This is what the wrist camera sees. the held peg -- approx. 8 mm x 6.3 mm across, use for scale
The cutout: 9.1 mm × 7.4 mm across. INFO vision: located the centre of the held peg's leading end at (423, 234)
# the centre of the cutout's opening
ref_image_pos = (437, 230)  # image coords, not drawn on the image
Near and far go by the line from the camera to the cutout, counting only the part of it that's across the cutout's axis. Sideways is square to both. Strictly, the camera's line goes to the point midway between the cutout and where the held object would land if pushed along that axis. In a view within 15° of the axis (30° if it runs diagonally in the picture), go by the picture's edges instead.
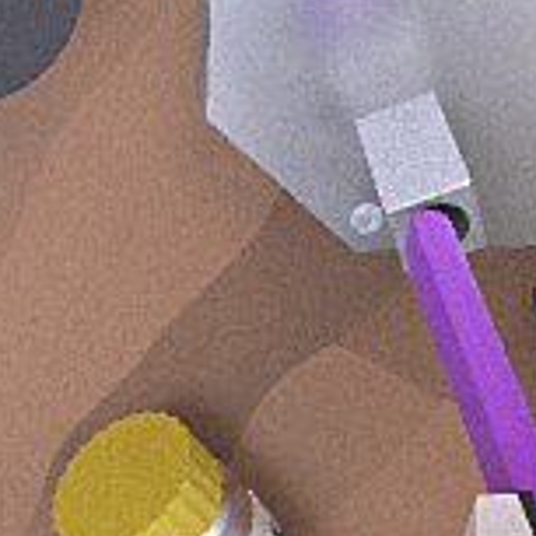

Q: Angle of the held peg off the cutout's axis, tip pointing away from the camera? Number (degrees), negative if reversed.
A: 0.0
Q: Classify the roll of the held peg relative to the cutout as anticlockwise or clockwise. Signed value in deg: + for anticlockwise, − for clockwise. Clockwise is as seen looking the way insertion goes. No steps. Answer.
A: -23.3
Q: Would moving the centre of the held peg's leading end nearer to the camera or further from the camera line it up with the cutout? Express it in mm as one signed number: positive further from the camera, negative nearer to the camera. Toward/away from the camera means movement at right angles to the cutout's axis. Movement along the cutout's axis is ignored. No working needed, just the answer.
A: 4
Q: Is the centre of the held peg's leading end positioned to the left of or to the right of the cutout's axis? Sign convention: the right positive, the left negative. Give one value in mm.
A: -2
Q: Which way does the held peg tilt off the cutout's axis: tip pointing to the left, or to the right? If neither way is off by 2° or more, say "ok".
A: ok
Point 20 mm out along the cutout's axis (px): (471, 320)
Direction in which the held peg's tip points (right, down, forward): [-0.09, -0.72, 0.69]
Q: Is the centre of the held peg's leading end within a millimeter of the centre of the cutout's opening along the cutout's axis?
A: No
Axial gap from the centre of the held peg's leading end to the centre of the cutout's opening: 5 mm
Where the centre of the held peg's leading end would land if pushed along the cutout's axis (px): (416, 215)
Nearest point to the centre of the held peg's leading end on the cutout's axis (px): (444, 249)
